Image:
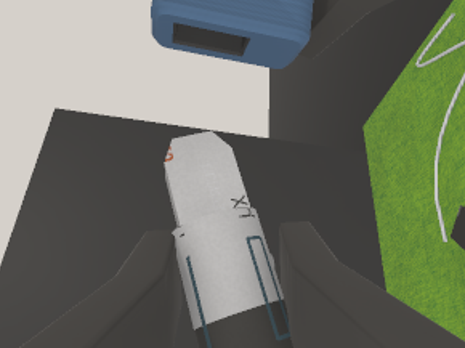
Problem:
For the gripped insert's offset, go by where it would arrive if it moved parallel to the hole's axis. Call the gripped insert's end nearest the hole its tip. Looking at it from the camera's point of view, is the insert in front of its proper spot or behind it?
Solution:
behind
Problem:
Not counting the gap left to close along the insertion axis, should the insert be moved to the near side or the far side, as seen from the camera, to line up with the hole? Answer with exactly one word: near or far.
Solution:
near
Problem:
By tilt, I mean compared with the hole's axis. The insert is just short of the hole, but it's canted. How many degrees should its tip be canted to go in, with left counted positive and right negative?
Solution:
-22°
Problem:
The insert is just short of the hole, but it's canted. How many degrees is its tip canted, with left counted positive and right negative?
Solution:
+22°
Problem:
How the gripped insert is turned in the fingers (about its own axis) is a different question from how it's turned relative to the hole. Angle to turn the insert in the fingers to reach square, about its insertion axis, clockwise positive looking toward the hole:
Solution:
-7°
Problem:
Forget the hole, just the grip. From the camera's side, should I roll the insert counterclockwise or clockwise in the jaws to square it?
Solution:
counterclockwise
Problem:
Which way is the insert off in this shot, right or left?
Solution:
It's off to the left.
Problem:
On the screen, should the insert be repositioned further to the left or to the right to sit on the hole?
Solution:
It should be repositioned further to the right.
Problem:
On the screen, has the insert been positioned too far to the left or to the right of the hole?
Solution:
It has been positioned too far to the left.
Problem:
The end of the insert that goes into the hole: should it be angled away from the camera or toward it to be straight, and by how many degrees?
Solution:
Toward the camera, 15°
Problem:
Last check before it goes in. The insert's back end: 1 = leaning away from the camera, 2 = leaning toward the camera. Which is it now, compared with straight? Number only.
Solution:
2
